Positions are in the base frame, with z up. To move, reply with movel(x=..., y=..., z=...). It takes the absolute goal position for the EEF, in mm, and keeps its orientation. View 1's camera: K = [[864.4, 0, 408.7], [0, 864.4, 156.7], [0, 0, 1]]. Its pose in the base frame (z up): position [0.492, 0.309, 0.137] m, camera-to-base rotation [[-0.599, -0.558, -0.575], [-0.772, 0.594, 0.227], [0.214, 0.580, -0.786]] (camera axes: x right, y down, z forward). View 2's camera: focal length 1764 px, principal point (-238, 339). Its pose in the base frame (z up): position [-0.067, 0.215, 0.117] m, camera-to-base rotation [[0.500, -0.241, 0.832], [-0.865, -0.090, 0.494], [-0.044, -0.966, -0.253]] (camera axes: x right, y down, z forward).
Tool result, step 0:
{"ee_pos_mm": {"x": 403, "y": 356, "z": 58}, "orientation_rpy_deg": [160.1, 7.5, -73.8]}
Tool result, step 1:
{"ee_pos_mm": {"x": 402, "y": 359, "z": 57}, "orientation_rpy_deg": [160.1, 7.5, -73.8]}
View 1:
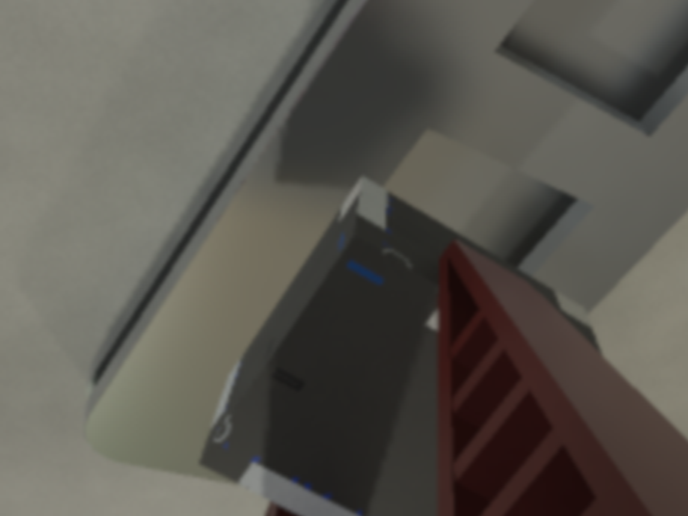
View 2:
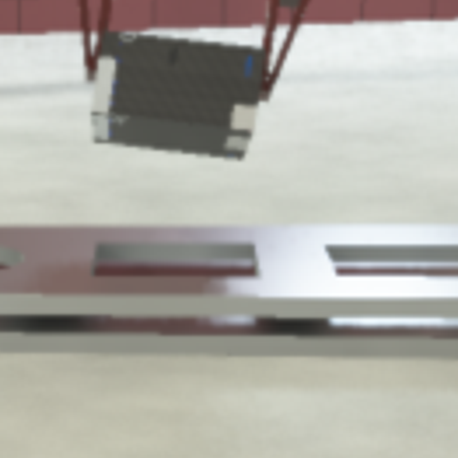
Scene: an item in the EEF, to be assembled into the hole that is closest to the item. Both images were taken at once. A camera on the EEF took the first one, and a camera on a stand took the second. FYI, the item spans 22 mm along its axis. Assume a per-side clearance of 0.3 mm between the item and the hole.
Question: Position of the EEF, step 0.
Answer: {"x": 403, "y": 356, "z": 58}

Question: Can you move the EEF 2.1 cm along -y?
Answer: movel(x=402, y=338, z=57)

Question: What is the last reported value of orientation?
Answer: [160.1, 7.5, -73.8]
